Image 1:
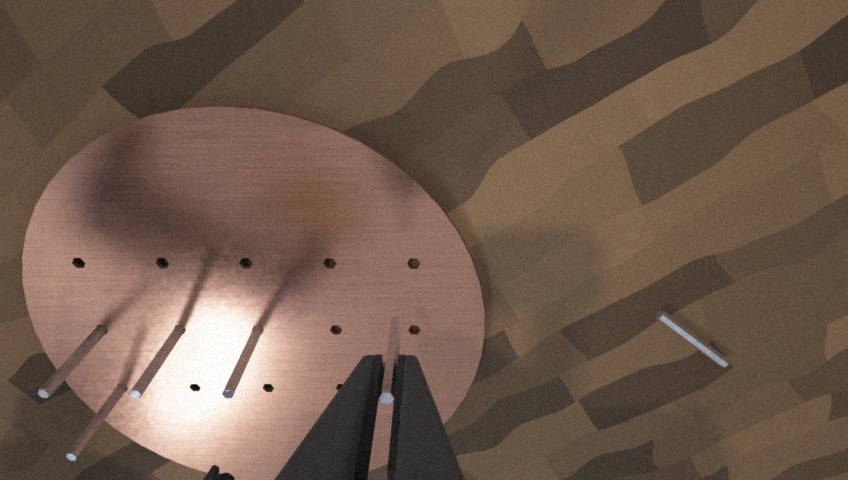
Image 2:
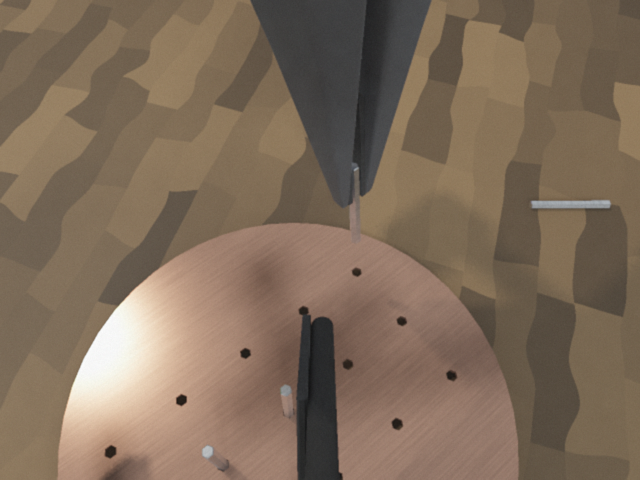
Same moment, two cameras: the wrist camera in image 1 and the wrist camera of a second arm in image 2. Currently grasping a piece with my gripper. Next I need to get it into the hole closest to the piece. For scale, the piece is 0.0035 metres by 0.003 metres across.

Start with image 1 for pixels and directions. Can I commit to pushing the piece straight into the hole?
No. Swing the piece's back end 10° farther from the camera, pivoting on its leading end. Shift the piece 3.9 mm right and 0.5 mm closer to the camera. Then slide it straight in.
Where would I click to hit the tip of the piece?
(395, 321)
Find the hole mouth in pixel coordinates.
(413, 263)
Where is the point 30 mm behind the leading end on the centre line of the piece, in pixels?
(387, 389)
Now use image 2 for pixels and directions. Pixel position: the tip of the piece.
(355, 240)
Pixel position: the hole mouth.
(356, 272)
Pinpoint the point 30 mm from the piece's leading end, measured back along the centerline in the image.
(353, 174)
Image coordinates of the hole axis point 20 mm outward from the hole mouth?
(361, 246)
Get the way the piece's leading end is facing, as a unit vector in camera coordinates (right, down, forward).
[0.08, 0.62, 0.78]
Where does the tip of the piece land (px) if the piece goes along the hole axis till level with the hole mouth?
(349, 278)
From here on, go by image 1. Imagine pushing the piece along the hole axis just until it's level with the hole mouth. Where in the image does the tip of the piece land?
(400, 264)
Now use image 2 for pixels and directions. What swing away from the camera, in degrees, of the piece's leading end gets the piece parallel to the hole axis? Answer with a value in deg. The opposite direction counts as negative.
7
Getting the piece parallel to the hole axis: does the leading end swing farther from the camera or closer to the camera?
Farther
